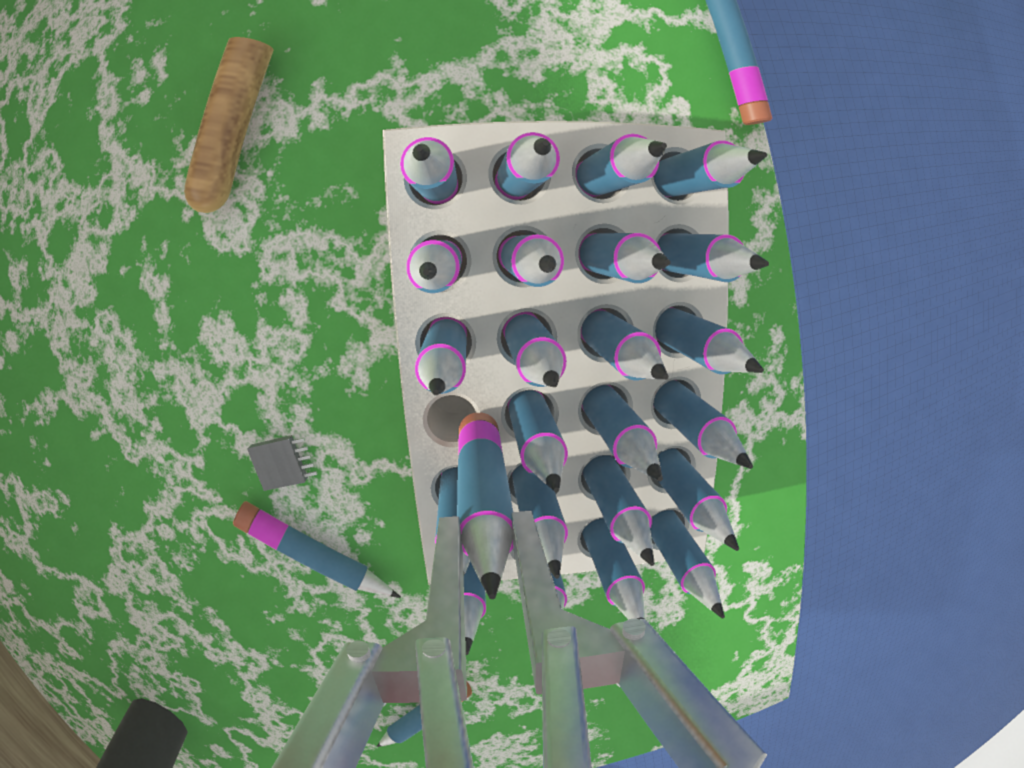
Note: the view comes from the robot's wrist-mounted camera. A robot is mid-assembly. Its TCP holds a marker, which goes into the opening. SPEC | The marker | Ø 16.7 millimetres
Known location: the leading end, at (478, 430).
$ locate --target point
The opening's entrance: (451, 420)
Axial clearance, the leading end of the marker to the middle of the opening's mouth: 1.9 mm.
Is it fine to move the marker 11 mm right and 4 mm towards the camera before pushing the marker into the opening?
Not yet. That move goes the wrong way. Move the marker 11 mm left and 4 mm towards the camera. Then guide it straight in.
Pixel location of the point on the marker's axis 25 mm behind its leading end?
(480, 454)
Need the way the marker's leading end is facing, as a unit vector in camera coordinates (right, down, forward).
[-0.09, -0.27, 0.96]
